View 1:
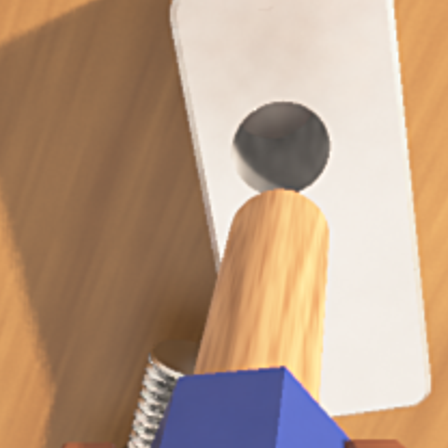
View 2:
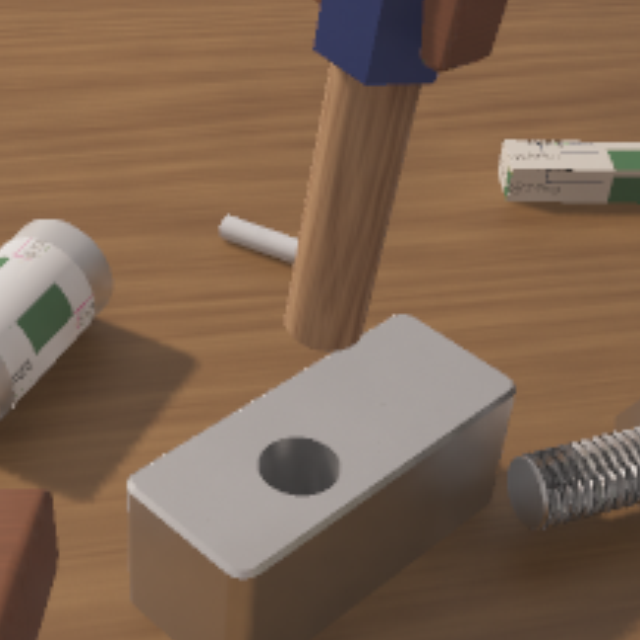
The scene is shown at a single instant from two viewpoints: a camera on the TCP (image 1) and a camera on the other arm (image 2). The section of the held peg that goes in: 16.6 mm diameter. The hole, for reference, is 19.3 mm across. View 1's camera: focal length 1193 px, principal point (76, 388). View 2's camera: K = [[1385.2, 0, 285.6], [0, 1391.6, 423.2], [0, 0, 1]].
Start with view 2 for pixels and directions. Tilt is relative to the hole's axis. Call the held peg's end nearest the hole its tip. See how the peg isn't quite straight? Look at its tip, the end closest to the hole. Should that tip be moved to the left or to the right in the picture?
Right

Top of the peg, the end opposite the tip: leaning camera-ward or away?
Camera-ward

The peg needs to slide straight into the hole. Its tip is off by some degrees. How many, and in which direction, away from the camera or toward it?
4 degrees, away from the camera.

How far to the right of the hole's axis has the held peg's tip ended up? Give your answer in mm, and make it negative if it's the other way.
2.3

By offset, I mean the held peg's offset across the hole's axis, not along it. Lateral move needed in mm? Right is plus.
-2.3 mm

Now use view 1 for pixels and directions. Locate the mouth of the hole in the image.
(280, 149)

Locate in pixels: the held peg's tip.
(279, 234)

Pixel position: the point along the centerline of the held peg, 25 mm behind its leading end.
(269, 299)

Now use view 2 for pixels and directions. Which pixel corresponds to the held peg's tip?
(323, 328)

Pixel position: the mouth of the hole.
(299, 465)

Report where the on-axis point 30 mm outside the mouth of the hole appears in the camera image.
(308, 365)

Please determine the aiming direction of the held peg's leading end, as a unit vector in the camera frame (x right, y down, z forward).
[-0.13, 0.68, 0.72]

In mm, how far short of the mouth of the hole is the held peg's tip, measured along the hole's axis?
41.0 mm

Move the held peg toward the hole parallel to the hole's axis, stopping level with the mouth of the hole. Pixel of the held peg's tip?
(309, 469)

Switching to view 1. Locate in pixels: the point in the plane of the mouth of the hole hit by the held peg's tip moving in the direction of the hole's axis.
(270, 156)
